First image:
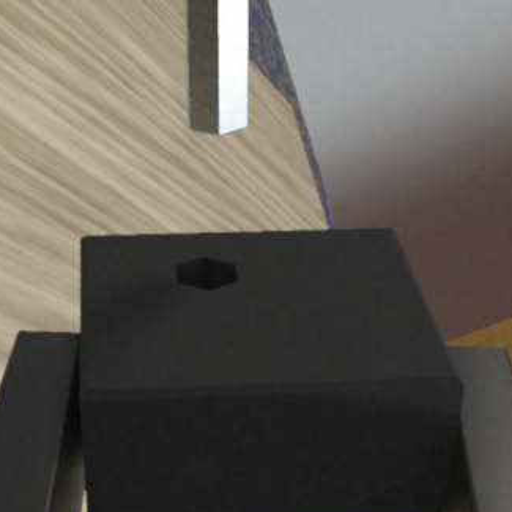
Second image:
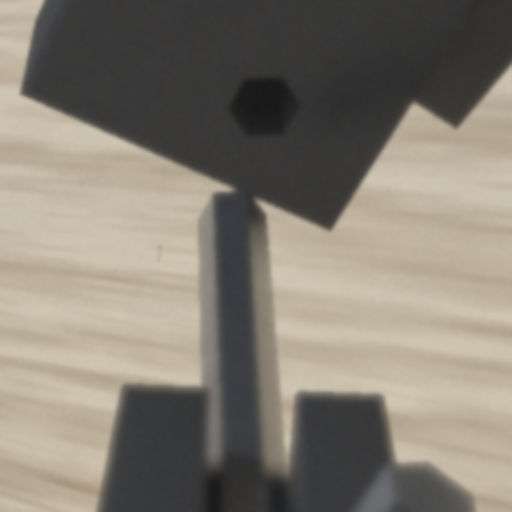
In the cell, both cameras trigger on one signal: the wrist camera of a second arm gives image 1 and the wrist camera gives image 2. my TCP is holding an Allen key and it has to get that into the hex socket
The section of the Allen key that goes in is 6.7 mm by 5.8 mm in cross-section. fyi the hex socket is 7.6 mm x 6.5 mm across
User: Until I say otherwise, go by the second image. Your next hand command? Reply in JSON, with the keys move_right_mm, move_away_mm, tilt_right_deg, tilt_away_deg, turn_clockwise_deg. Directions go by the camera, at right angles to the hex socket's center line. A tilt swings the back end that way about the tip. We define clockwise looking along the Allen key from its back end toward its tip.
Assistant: {"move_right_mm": 3.1, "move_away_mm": -3.3, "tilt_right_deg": -2, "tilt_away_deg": 1, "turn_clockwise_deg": 1}
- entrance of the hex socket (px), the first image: (206, 273)
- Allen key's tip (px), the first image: (216, 124)
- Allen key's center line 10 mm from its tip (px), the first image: (215, 28)
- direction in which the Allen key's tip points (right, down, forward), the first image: [-0.01, 0.79, 0.62]
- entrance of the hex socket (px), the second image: (264, 107)
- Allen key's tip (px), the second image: (232, 215)
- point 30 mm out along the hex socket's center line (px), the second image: (265, 275)
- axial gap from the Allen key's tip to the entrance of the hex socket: 14.9 mm
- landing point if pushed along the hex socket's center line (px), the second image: (233, 136)
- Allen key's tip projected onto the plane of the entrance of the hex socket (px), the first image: (215, 253)
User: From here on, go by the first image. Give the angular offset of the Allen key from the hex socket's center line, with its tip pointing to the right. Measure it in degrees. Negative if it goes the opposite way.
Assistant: 1
